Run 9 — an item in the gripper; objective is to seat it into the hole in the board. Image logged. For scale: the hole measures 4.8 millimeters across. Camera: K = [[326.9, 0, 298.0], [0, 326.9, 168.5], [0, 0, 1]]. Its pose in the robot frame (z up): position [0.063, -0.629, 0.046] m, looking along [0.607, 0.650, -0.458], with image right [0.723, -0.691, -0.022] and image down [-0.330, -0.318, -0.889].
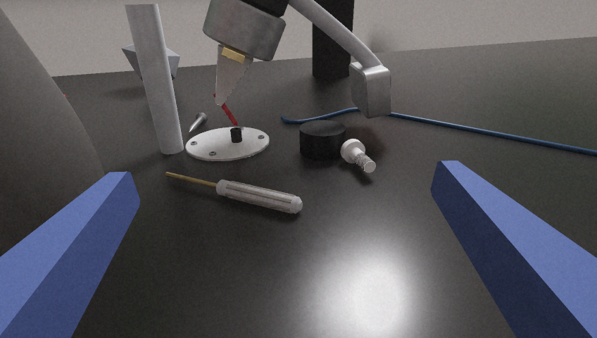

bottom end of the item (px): (236, 125)
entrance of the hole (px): (235, 129)
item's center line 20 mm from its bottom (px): (224, 106)
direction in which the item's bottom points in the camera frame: [0.51, 0.80, 0.32]
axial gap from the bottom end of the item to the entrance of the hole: 3.1 mm
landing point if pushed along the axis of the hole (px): (237, 128)
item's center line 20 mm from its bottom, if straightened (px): (234, 104)
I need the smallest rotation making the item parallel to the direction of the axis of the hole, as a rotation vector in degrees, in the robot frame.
[24, 18, 0]
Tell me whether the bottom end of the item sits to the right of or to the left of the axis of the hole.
right
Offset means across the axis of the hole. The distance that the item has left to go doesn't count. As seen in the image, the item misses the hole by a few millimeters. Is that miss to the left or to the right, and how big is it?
To the right, 1.5 mm
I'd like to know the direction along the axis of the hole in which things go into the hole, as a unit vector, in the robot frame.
[0.00, 0.00, -1.00]
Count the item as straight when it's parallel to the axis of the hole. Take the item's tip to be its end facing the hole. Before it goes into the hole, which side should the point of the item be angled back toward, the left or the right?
It should be angled back toward the left.
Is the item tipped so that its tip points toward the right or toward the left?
Its tip points toward the right.
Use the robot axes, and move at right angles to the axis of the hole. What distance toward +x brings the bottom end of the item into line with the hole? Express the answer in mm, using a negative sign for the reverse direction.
-1.6
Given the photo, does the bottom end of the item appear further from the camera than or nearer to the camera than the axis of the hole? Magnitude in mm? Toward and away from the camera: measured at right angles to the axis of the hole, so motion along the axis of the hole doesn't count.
Unclear from this view: probably between 7.0 mm nearer and 4.0 mm further. I'd look again from closer, or from another side.
